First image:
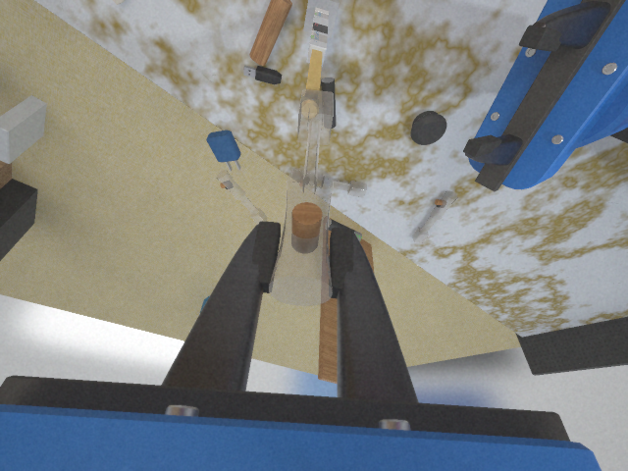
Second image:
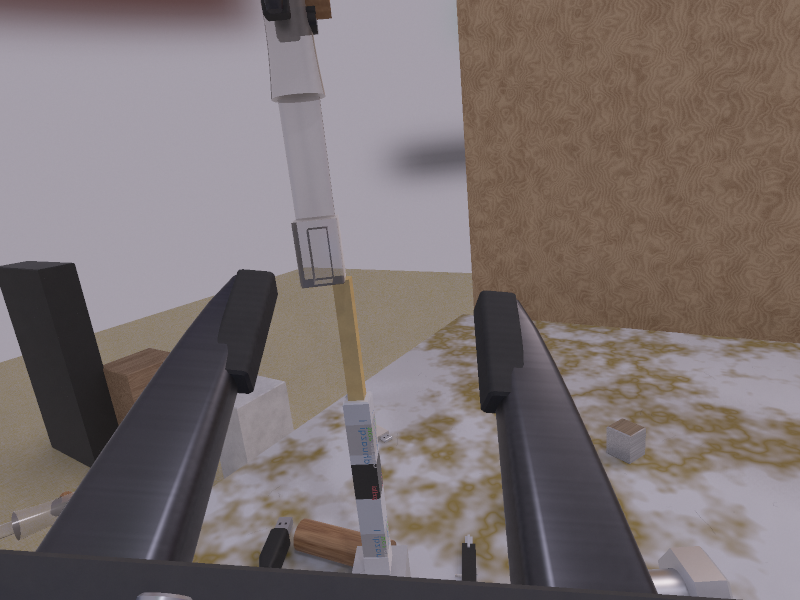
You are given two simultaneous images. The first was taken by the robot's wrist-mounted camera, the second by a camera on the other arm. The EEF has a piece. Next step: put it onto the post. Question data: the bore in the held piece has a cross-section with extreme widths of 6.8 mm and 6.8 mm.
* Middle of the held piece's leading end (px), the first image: [316, 105]
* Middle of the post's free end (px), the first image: [312, 92]
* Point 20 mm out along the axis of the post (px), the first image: [309, 112]
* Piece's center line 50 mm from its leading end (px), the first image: [311, 166]
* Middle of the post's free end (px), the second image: [342, 278]
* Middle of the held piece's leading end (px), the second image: [324, 281]
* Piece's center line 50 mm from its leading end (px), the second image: [304, 136]
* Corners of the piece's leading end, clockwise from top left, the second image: [305, 279], [346, 274], [345, 283], [300, 288]
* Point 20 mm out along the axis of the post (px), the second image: [334, 224]
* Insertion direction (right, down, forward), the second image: [0.10, 0.96, 0.26]
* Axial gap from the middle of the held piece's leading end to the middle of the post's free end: 0 mm
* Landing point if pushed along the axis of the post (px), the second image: [324, 281]
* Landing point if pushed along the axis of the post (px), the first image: [316, 105]
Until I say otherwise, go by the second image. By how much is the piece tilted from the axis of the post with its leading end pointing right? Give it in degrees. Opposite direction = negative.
0.0
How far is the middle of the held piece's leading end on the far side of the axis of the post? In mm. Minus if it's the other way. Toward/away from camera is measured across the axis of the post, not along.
-2
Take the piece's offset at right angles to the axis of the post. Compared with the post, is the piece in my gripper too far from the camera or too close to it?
It's too close to the camera.
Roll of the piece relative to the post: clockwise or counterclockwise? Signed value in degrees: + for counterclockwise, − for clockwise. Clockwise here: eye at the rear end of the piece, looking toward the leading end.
8.5
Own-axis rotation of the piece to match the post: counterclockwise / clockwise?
Clockwise
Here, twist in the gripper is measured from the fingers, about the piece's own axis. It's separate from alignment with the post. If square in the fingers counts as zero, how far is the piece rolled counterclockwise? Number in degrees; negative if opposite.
0.0
